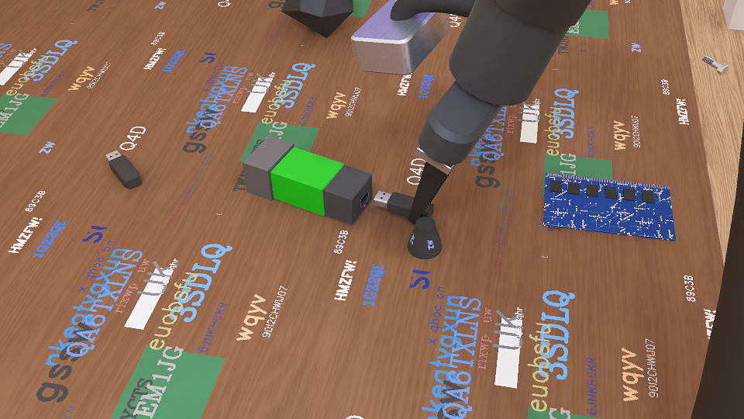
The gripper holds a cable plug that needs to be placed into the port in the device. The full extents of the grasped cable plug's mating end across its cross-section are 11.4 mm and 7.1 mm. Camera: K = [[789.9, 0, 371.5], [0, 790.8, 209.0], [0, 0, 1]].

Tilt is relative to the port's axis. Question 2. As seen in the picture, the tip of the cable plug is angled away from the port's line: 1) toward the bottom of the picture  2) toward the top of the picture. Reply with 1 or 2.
1
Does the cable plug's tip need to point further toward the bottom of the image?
No
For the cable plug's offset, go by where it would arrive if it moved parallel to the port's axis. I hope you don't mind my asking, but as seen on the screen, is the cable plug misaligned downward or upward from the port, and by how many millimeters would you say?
Upward, 4.0 mm
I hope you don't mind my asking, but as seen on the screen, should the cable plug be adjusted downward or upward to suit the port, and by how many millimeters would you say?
Downward, 4.0 mm
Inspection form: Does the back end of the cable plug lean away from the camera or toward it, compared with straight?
The back end leans 4.1° away from the camera.
